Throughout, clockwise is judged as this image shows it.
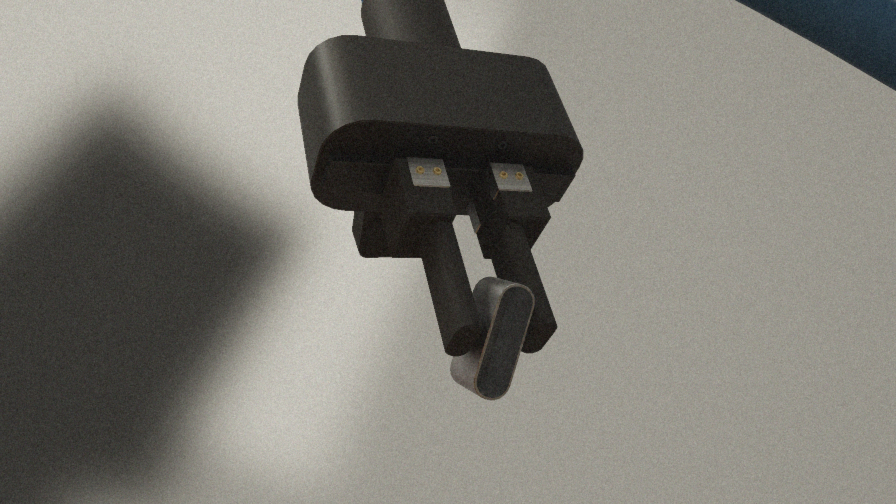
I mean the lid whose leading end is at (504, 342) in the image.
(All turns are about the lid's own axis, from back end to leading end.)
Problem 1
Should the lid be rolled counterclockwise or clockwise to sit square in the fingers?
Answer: Counterclockwise
